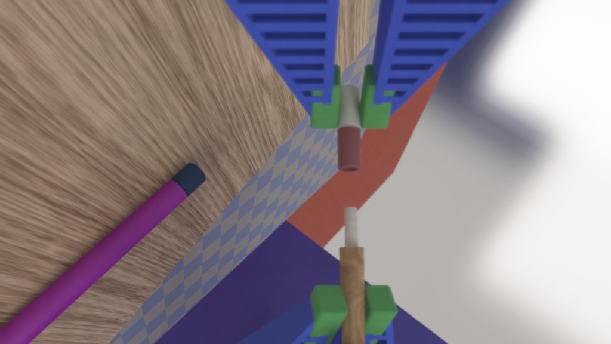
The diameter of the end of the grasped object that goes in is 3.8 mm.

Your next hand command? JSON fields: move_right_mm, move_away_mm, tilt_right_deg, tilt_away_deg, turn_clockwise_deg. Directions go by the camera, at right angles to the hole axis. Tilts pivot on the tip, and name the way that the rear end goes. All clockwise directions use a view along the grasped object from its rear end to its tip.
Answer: {"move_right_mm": 0.0, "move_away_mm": 0.1, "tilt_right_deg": 0, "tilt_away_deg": 0, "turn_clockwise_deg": 0}
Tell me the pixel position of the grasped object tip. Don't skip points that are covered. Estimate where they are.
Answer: [350, 208]
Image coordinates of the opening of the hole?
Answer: [349, 169]
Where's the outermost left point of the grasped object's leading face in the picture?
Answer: [344, 208]
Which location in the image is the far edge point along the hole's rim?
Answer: [349, 171]
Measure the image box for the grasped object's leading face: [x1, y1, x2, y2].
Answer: [344, 207, 357, 209]
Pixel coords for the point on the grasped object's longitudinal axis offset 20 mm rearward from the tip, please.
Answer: [352, 276]
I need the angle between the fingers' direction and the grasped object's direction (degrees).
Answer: 57
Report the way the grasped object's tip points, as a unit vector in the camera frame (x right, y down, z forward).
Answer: [0.00, -0.97, 0.24]
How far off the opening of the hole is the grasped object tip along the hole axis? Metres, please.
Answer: 0.012 m
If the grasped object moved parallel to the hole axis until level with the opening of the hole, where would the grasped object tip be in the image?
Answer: [349, 169]
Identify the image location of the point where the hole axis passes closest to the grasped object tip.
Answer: [350, 208]
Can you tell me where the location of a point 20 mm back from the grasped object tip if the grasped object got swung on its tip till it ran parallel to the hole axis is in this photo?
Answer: [352, 276]
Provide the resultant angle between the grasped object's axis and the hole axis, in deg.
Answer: 0
